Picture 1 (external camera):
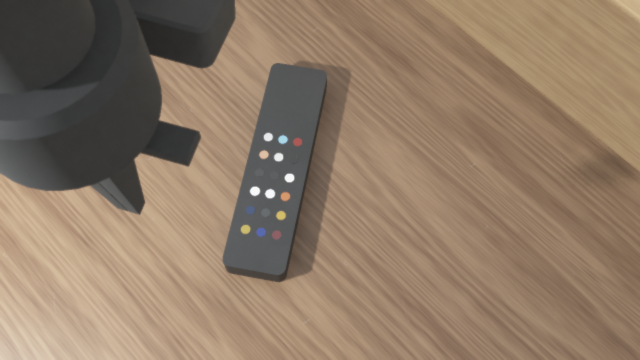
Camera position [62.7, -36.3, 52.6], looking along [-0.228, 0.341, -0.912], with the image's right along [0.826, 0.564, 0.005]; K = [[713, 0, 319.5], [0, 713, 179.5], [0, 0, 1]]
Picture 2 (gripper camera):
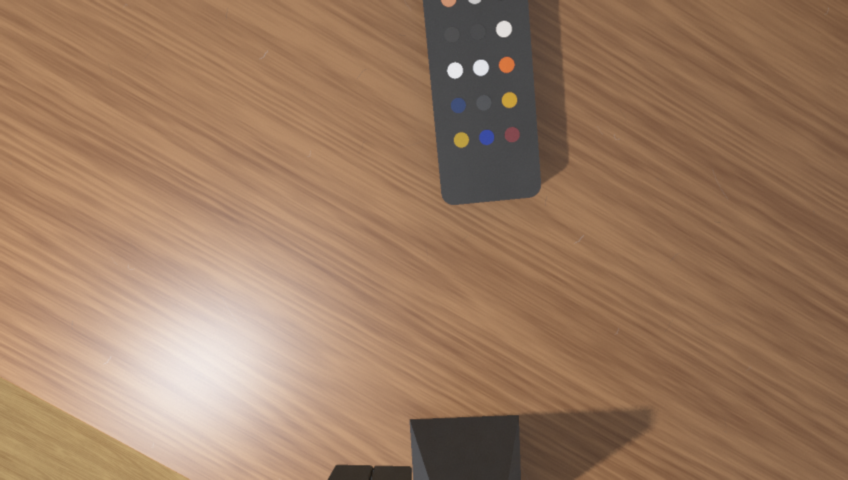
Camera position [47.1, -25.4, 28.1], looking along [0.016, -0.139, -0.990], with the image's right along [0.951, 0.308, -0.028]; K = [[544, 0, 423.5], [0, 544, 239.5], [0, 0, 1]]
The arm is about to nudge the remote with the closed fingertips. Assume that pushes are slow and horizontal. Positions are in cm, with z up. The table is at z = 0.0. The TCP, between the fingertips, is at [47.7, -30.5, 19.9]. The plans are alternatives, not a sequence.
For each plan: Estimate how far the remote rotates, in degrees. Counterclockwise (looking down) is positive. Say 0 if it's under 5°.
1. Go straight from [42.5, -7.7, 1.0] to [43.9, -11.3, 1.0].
0
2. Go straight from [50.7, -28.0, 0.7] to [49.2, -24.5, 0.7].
0
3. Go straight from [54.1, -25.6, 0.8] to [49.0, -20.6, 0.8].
-10
